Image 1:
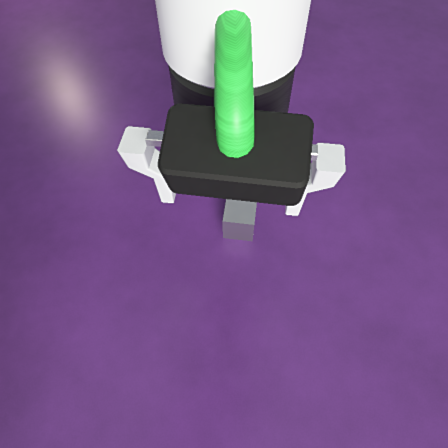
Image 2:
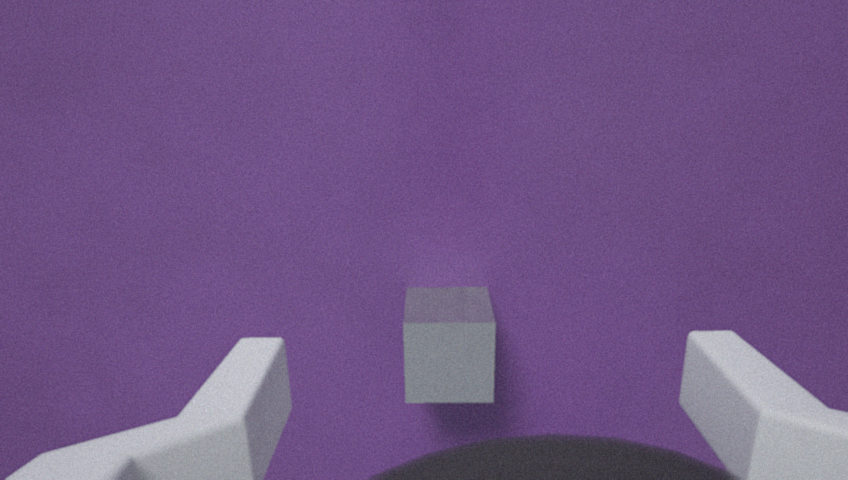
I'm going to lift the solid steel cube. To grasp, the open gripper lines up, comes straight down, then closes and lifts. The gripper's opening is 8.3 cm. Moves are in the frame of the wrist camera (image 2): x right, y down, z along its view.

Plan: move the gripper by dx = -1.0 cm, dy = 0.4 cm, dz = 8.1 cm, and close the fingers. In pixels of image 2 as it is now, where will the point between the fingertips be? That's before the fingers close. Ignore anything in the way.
(432, 330)

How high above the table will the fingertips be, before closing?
0.4 cm

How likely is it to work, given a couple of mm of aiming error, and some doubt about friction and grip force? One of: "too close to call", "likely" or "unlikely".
likely
